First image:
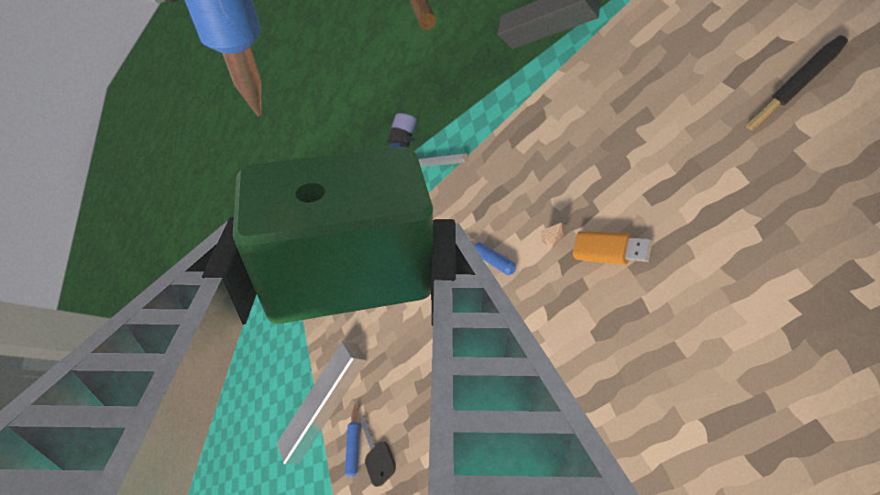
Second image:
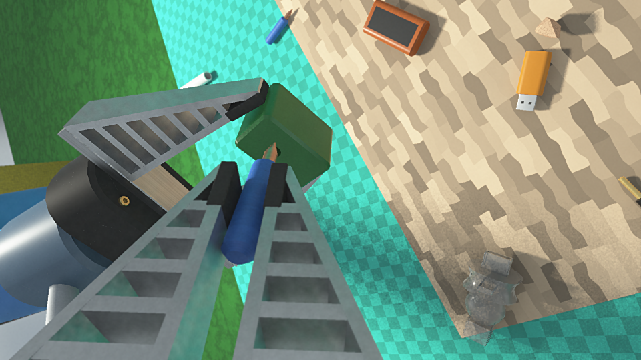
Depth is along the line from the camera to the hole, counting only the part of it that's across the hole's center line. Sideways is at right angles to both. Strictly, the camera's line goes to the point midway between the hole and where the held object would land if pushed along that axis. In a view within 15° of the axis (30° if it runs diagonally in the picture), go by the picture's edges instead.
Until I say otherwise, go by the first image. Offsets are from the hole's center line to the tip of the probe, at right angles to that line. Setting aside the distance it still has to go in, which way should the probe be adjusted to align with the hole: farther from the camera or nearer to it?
Nearer
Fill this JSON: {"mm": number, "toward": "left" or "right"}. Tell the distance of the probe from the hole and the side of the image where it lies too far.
{"mm": 5.6, "toward": "left"}
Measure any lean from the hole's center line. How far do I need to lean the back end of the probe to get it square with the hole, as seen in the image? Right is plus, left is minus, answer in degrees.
3°
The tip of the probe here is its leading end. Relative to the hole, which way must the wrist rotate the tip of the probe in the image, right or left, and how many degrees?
Left, 3 degrees
